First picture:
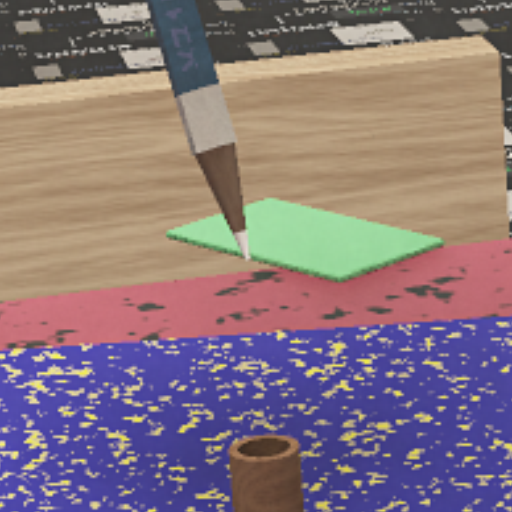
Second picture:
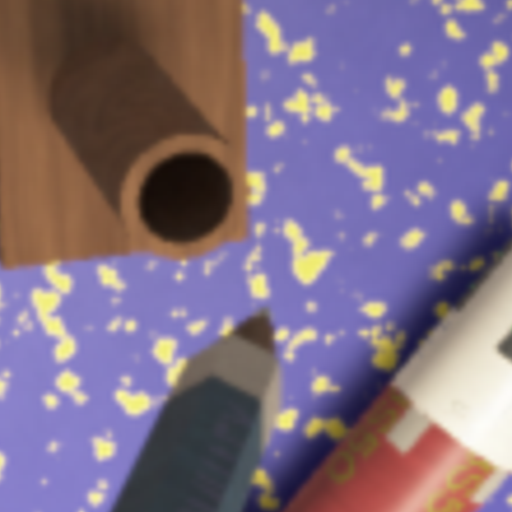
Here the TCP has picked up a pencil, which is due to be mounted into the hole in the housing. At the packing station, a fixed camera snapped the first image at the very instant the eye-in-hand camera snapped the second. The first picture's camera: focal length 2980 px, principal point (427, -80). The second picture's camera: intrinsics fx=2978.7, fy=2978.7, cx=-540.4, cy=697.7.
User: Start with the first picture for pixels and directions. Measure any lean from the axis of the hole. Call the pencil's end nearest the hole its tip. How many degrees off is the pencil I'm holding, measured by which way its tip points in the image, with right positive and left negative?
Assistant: 12.5°

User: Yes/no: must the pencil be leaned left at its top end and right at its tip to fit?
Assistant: no

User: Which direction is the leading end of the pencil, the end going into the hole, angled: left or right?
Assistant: right

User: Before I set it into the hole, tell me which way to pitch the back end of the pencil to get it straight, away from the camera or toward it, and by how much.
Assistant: Toward the camera by 17.0°
